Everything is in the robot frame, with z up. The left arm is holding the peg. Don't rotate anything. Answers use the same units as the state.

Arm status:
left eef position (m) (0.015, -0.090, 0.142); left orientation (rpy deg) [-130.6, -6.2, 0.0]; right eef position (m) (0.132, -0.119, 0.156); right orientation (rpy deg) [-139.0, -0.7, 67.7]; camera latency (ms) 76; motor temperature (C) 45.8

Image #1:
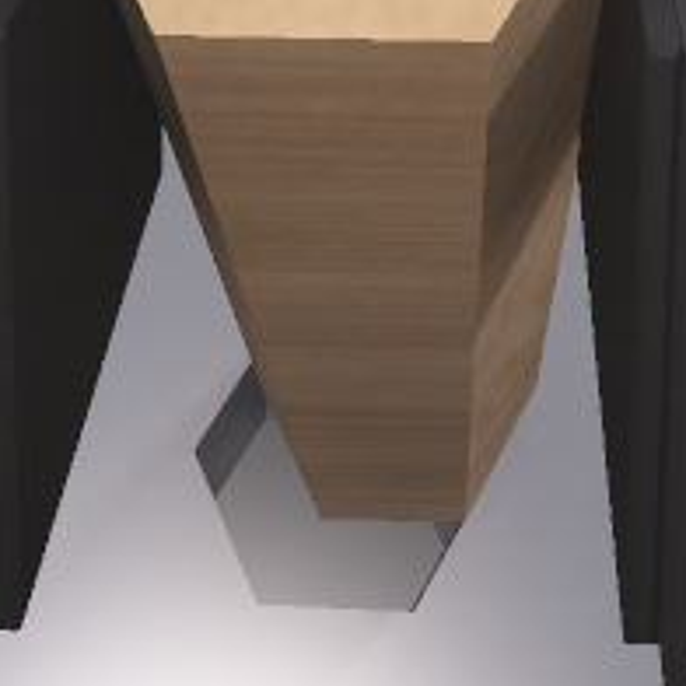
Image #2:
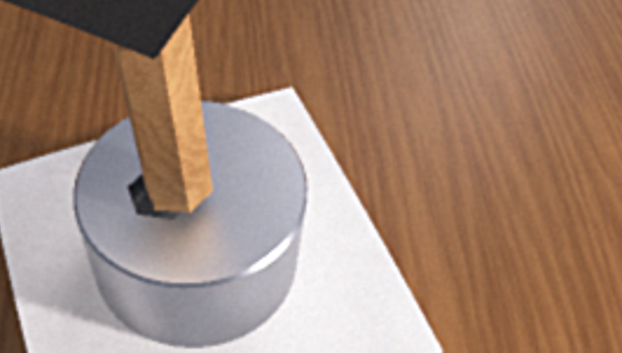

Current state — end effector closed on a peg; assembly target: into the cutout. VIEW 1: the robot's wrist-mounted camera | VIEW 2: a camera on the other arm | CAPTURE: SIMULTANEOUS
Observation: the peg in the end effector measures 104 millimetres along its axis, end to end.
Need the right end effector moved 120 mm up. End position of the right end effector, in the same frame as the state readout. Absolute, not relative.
(0.132, -0.119, 0.276)
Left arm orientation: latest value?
[-130.6, -6.2, 0.0]
